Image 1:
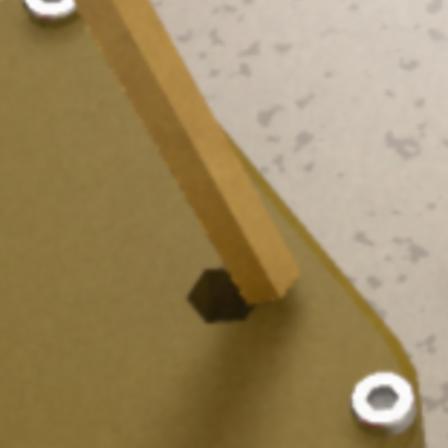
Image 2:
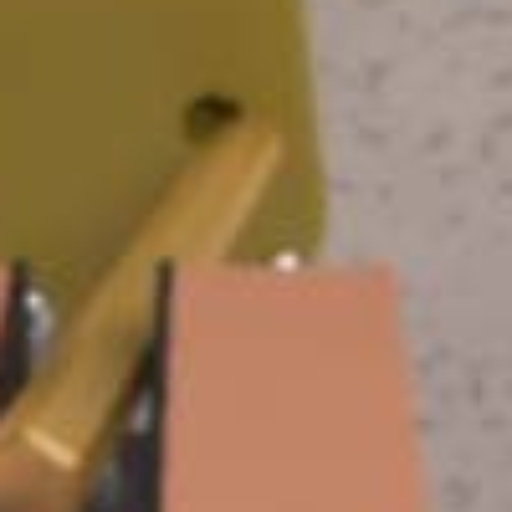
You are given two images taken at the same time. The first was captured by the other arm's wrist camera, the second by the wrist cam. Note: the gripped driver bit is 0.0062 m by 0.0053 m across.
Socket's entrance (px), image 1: [225, 294]
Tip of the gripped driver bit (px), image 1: [270, 283]
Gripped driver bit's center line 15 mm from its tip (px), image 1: [199, 157]
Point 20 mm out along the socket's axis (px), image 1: [198, 150]
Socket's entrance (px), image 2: [212, 122]
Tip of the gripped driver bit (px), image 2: [251, 140]
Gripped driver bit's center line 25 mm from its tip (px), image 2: [206, 210]
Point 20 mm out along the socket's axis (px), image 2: [217, 245]
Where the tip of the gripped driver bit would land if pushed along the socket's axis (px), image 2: [251, 134]
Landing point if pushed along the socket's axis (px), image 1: [272, 290]
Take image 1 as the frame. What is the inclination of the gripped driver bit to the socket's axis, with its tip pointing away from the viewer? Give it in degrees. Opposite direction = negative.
-15.3
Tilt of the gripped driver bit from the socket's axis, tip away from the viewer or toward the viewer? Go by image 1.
Toward
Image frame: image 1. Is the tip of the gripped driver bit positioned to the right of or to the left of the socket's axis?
Right
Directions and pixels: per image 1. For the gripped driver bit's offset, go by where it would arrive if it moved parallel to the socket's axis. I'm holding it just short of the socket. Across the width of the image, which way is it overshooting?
To the right.
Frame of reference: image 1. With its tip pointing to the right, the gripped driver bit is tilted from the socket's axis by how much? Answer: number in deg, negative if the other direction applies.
15.8
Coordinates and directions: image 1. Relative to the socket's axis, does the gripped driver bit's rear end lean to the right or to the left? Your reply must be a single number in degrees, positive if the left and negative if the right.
15.8
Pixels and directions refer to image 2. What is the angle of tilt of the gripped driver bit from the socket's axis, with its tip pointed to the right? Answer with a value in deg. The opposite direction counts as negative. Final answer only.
10.0
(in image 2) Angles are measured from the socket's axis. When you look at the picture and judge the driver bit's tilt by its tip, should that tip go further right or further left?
The tip should go further left.
